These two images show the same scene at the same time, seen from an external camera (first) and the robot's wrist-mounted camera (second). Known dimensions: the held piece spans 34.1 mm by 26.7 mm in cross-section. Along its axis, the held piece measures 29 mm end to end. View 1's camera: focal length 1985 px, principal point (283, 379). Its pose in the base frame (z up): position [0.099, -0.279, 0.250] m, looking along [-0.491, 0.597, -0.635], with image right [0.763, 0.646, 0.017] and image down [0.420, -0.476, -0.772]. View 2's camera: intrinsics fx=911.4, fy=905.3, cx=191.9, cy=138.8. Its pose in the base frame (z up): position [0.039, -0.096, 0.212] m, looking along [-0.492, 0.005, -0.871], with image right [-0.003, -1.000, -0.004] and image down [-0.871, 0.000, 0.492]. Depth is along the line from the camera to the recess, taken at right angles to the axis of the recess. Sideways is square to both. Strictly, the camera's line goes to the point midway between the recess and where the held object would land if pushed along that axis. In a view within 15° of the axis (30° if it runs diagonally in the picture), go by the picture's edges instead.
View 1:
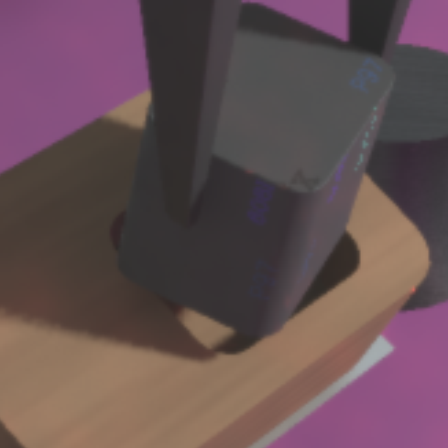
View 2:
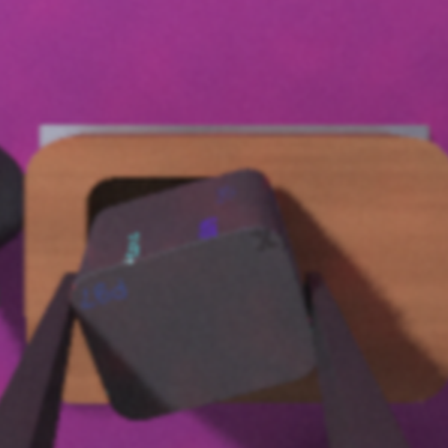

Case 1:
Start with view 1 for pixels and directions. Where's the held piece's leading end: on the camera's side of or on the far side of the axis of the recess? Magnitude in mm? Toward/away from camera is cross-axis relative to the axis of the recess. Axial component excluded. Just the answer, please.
3.0 mm to the camera's side
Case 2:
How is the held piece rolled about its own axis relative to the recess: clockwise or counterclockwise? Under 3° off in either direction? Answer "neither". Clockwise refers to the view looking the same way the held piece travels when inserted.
Counterclockwise
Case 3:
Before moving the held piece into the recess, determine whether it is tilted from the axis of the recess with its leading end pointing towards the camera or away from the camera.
Towards
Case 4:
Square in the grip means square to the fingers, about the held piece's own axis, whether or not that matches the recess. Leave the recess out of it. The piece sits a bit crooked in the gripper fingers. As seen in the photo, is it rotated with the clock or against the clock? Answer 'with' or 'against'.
against
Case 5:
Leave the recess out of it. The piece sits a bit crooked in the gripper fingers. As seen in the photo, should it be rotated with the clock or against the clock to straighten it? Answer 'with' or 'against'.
with
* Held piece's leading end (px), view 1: (235, 240)
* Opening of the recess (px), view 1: (238, 244)
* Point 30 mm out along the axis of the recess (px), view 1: (312, 127)
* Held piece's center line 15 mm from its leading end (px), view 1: (254, 167)
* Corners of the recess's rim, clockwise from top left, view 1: (95, 228), (253, 131), (374, 259), (223, 367)
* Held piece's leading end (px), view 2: (196, 253)
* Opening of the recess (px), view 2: (180, 251)
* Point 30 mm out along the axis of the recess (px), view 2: (176, 282)
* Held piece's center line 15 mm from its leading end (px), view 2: (196, 287)
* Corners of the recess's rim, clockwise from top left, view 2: (84, 176), (275, 176), (274, 325), (85, 325)
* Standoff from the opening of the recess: 3.9 mm
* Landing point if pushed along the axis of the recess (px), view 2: (196, 249)
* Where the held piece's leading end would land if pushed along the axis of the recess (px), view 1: (226, 254)
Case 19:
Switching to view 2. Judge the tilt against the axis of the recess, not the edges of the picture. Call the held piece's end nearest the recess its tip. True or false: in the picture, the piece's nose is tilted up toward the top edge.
True
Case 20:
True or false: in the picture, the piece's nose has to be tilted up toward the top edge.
False
